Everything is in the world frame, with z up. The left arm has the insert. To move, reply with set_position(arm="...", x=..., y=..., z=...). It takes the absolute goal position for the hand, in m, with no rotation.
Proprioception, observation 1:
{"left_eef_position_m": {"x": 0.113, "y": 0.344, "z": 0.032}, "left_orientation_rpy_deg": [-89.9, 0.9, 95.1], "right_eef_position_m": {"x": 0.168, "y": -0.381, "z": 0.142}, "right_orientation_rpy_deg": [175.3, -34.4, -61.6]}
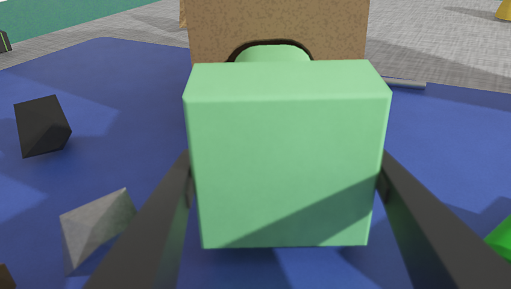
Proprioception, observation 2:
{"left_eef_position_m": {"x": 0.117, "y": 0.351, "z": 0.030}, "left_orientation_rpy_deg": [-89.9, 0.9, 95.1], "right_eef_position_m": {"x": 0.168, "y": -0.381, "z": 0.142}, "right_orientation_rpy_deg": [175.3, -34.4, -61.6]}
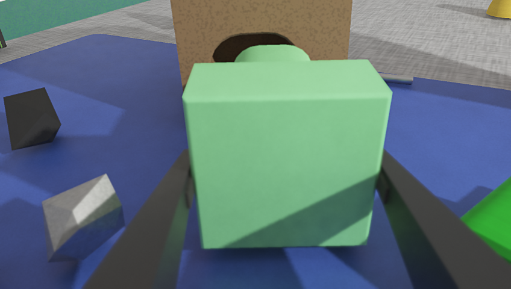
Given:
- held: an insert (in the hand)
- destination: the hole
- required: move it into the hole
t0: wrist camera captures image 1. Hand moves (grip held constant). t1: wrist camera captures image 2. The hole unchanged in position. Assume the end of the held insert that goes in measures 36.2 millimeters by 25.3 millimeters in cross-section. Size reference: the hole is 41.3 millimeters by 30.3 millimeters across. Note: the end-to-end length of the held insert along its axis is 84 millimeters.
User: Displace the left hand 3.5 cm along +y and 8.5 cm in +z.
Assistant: set_position(arm="left", x=0.117, y=0.386, z=0.115)
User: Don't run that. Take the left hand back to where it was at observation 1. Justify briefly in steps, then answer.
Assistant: Now at {"x": 0.117, "y": 0.351, "z": 0.030}
Move by {"x": -0.004, "y": -0.007, "z": 0.002}
x: 0.117 - 0.004 = 0.113
y: 0.351 - 0.007 = 0.344
z: 0.030 + 0.002 = 0.032
Answer: set_position(arm="left", x=0.113, y=0.344, z=0.032)
